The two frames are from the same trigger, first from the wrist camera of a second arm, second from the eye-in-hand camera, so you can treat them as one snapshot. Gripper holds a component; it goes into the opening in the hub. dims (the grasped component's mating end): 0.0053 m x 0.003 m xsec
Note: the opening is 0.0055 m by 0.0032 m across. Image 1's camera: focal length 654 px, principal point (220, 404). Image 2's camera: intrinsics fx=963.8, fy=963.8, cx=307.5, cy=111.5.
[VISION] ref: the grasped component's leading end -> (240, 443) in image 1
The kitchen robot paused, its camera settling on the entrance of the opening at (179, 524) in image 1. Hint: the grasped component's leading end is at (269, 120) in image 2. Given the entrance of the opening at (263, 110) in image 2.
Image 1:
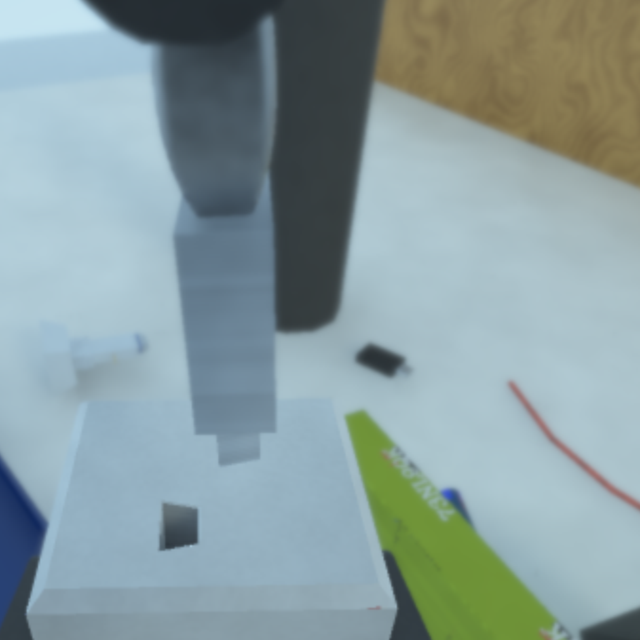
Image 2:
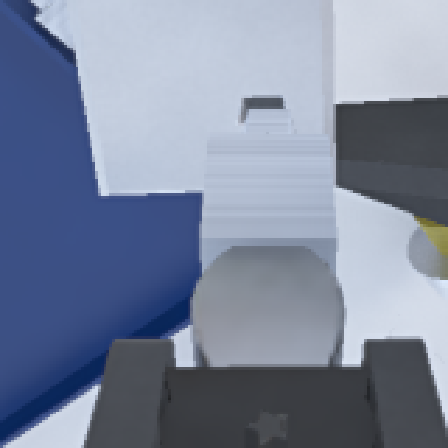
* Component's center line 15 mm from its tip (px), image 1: (229, 259)
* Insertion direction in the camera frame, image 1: [0.00, 0.80, 0.60]
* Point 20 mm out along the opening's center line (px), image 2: (261, 229)
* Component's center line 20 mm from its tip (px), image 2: (268, 270)
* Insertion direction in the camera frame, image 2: [-0.03, -0.54, 0.84]
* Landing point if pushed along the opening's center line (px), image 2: (269, 69)
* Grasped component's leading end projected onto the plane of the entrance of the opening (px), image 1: (238, 531)
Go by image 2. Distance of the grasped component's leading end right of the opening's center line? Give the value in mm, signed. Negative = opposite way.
0.6
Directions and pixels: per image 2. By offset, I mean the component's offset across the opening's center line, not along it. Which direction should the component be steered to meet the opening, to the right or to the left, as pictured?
It should be steered to the left.
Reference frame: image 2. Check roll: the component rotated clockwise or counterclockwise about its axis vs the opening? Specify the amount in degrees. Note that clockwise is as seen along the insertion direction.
3° clockwise
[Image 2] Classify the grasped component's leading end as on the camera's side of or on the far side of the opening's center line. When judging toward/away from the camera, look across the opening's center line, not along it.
Camera's side
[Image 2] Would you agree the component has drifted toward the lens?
Yes
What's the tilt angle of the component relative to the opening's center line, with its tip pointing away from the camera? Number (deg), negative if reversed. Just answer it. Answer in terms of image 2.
-4
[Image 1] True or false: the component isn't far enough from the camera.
True
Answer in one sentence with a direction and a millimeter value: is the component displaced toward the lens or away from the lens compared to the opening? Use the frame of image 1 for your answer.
It is displaced 0.9 mm toward the lens.
